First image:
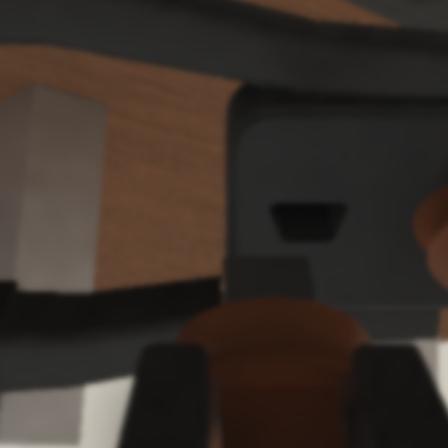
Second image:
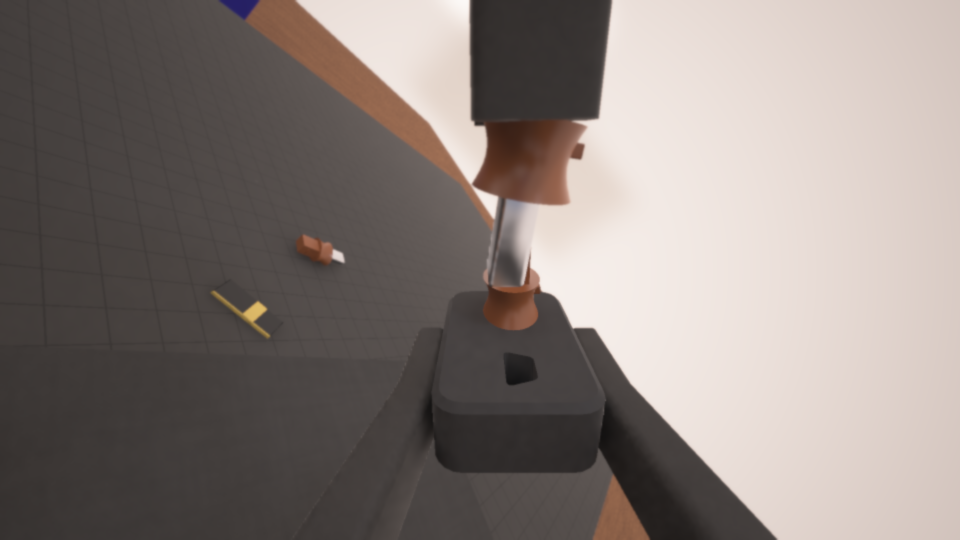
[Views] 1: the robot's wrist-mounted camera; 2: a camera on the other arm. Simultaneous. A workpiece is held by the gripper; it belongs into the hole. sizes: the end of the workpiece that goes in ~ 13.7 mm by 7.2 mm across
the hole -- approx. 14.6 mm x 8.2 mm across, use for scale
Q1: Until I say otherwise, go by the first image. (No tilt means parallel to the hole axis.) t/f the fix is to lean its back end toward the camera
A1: true

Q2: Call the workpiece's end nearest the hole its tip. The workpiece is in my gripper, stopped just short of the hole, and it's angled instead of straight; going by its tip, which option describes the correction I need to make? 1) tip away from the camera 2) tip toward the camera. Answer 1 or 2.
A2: 1

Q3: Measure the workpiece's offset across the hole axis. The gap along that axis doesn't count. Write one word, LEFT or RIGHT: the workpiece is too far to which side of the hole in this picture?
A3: LEFT

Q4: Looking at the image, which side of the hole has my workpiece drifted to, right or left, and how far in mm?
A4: Left, 8.7 mm

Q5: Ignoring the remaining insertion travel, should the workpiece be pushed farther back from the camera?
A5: Yes.

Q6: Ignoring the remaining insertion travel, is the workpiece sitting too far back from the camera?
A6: No.

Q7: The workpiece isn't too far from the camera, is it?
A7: No, it isn't.
